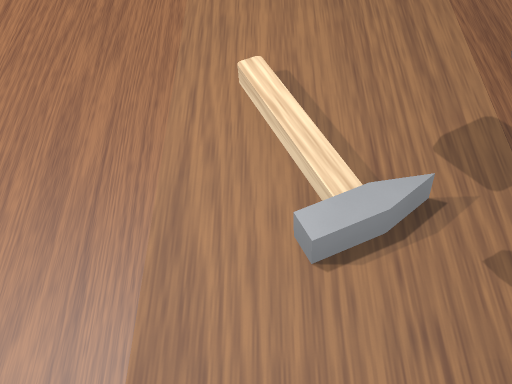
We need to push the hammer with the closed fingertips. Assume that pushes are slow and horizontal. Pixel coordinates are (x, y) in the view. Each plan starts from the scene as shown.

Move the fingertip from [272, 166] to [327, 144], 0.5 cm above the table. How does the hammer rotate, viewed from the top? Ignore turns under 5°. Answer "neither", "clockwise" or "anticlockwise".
clockwise

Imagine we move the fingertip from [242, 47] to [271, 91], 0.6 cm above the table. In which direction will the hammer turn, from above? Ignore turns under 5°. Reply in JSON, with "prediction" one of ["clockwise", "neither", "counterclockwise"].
{"prediction": "neither"}

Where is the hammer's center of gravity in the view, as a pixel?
[348, 205]

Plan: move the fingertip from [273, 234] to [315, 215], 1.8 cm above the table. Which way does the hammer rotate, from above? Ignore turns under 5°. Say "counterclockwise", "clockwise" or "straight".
straight

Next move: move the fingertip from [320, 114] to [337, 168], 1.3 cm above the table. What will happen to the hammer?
It slides, and turns counterclockwise by about 15° (seen from above).

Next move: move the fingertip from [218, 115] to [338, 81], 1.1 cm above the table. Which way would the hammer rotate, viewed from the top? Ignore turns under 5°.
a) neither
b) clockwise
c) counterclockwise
b

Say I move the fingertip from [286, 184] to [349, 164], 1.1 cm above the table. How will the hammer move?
It slides, and turns clockwise by about 40° (seen from above).

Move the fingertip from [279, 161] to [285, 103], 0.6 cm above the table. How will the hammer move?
It slides, and turns clockwise by about 15° (seen from above).

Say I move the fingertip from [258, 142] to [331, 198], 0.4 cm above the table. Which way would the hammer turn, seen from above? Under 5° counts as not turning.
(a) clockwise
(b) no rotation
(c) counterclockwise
a

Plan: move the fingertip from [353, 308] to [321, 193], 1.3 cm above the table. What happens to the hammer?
It slides, and turns clockwise by about 35° (seen from above).

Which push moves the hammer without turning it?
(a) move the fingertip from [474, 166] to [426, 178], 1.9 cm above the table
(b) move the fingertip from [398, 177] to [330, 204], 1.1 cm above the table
(a)
